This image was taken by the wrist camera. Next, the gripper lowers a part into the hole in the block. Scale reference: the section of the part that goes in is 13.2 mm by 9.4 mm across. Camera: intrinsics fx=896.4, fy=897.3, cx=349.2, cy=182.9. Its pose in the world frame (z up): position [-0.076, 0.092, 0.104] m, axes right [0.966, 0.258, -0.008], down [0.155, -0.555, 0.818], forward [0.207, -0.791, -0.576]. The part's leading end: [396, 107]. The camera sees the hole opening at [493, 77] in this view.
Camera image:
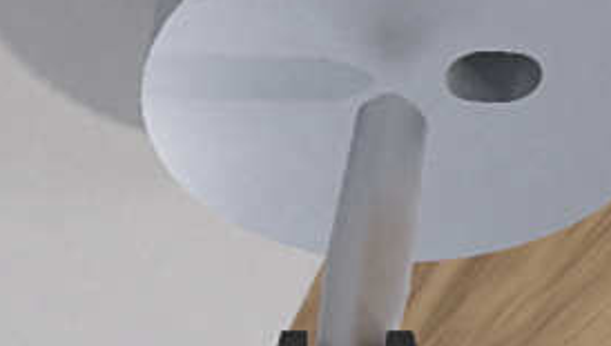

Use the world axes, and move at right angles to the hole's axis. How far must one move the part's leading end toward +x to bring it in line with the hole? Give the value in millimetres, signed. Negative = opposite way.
+16.4
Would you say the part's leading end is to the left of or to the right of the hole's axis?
left
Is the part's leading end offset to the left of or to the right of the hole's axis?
left
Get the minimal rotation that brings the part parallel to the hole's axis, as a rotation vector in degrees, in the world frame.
[3, 10, 0]
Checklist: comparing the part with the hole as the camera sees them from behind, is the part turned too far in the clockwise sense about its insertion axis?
Yes
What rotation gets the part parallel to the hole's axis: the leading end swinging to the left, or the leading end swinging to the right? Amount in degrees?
7.6° left
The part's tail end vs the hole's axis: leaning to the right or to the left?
left
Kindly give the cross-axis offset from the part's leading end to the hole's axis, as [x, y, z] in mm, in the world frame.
[16.4, 4.7, 0.0]
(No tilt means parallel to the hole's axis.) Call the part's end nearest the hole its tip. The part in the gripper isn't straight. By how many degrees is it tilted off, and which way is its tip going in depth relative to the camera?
6.8°, tip away from the camera
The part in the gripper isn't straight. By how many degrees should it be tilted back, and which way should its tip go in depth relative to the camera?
6.8°, tip toward the camera
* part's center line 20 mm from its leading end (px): [381, 195]
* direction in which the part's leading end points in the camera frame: [0.15, -0.75, 0.65]
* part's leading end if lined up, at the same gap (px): [496, 106]
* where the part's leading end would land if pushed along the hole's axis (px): [395, 78]
